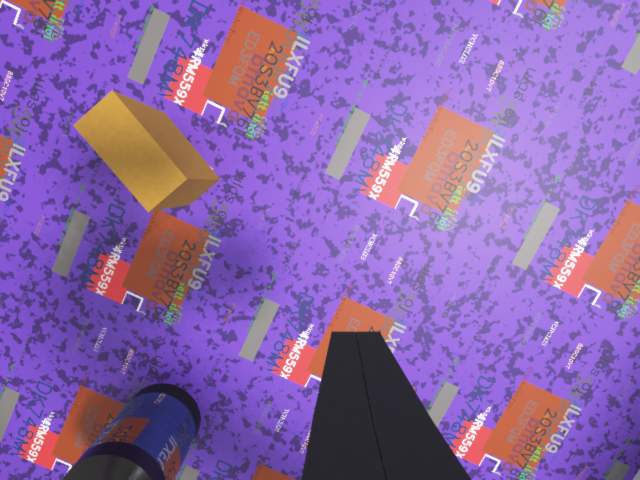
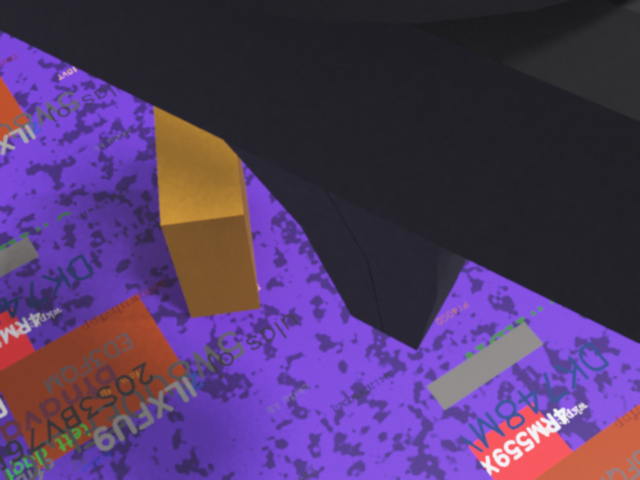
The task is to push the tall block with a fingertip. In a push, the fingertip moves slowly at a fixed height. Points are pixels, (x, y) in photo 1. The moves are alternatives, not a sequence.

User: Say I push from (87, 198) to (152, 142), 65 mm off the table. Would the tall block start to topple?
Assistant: Yes

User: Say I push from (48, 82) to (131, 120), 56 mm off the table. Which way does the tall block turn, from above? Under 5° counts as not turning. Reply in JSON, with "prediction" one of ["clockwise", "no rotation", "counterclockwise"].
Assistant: {"prediction": "clockwise"}

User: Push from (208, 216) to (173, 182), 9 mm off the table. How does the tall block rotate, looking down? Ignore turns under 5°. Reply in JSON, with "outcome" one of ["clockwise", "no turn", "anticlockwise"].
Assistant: {"outcome": "clockwise"}

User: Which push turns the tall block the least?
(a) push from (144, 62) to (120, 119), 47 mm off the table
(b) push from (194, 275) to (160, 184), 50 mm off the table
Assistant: (b)
